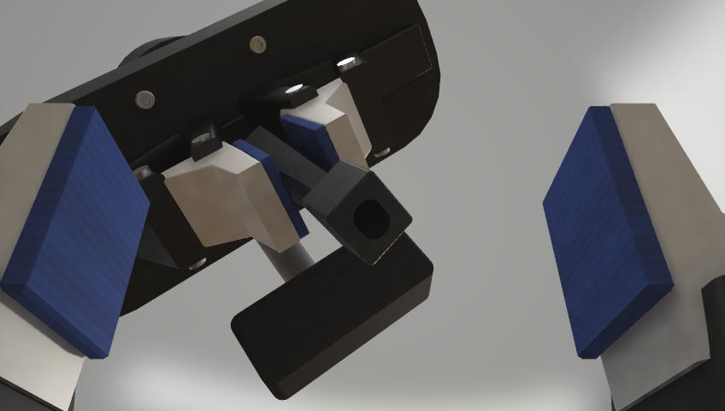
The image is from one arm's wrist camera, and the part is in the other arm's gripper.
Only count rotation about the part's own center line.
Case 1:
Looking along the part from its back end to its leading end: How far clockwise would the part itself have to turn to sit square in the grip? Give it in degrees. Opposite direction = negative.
-16.7
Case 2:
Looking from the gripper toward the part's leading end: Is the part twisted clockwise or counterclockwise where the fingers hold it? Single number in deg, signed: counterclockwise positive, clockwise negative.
-16.7
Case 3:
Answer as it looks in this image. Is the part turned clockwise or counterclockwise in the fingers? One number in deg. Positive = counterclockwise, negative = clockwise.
16.7
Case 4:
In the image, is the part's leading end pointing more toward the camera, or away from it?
Toward
